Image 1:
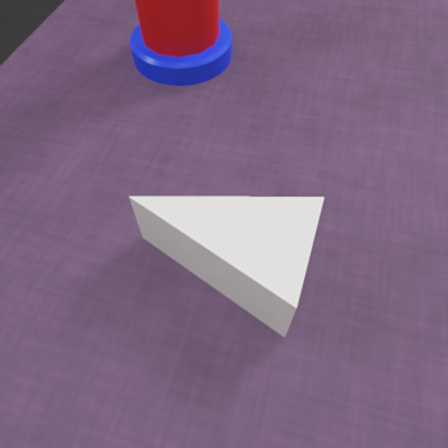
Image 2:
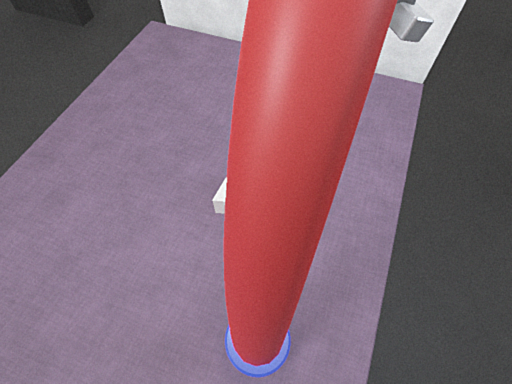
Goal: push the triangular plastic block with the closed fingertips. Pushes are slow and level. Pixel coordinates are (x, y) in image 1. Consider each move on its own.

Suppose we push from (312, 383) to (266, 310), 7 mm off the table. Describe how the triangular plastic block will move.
It slides along with almost no turn.

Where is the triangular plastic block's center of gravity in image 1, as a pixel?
(245, 250)

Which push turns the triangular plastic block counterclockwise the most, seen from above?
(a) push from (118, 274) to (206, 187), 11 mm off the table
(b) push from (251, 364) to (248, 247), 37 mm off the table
(b)
